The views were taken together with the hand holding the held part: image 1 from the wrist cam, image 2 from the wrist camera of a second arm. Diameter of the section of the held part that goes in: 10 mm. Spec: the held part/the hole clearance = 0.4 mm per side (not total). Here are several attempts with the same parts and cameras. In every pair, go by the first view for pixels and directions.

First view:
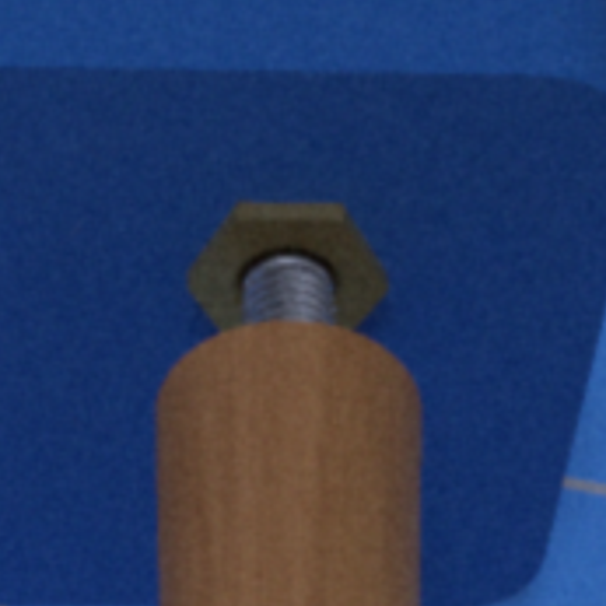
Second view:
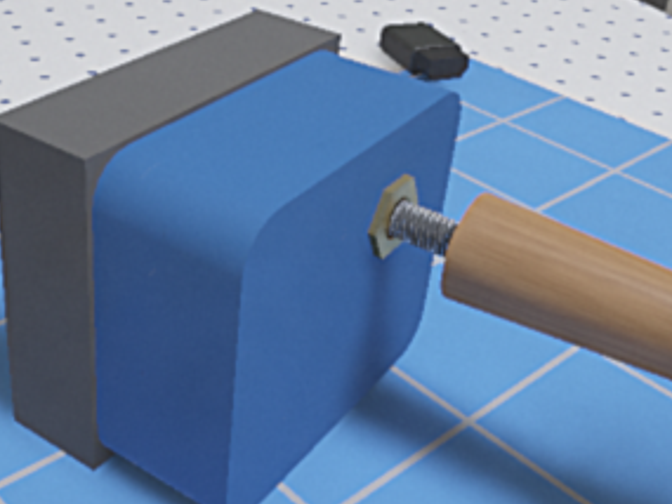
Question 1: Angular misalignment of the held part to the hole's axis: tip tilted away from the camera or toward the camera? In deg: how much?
0 degrees
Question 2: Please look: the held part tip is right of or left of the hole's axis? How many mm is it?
0.0 mm
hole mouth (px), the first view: (287, 289)
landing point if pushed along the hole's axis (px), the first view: (287, 289)

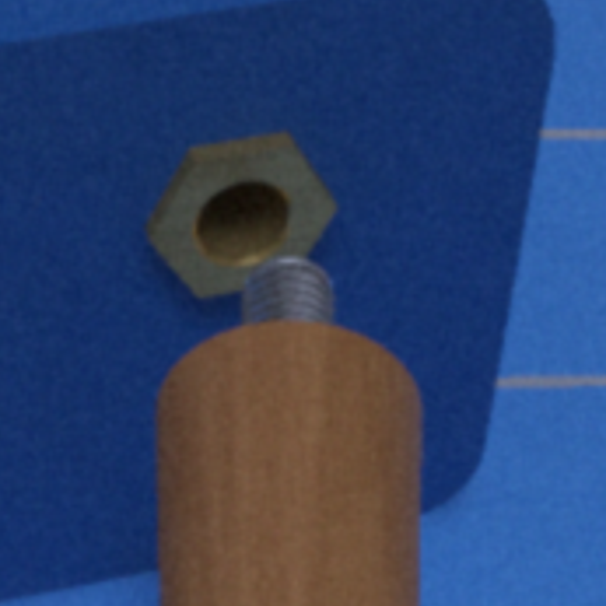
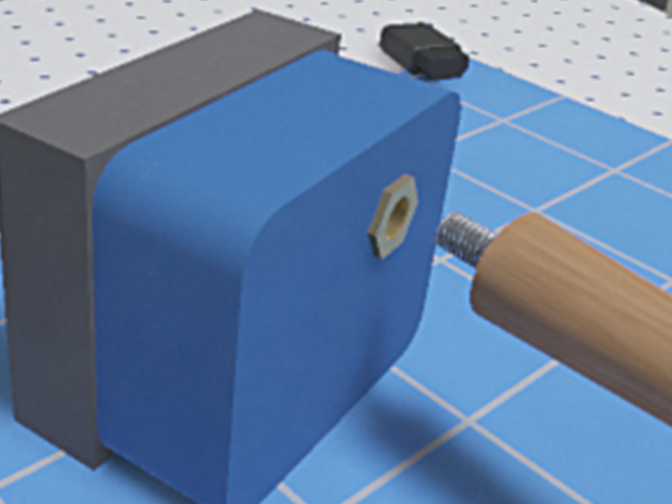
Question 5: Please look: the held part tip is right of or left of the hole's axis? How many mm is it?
right, 1.9 mm
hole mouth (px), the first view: (244, 224)
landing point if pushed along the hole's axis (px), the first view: (257, 211)
